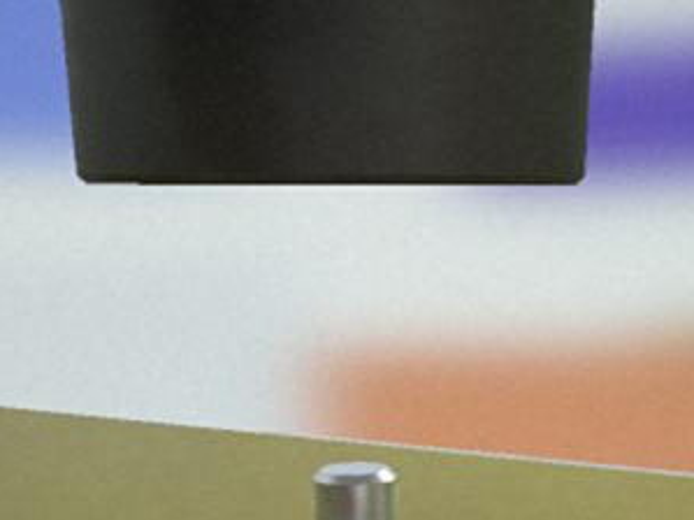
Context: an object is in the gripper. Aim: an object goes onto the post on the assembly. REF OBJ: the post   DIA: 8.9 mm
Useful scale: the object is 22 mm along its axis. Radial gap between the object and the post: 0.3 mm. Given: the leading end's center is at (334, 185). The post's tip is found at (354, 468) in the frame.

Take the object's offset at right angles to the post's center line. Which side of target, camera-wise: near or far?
Near.
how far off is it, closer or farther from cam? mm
closer, 3.7 mm
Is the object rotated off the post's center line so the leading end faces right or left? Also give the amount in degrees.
Left, 1°
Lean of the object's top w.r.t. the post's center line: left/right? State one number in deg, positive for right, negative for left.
1
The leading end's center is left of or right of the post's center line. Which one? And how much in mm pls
Left, 1.0 mm
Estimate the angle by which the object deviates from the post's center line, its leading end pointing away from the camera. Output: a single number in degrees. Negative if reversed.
4
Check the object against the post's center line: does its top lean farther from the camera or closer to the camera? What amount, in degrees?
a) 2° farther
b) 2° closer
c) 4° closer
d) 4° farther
c
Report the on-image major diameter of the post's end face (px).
68 px
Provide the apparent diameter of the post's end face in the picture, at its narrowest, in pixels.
12 px
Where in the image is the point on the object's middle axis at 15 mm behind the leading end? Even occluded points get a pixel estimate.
(331, 8)
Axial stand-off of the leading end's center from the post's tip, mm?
27.9 mm
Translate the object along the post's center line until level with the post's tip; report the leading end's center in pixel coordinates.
(345, 475)
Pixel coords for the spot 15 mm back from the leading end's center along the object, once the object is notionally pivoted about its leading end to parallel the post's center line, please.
(327, 10)
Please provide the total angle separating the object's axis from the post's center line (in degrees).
4°
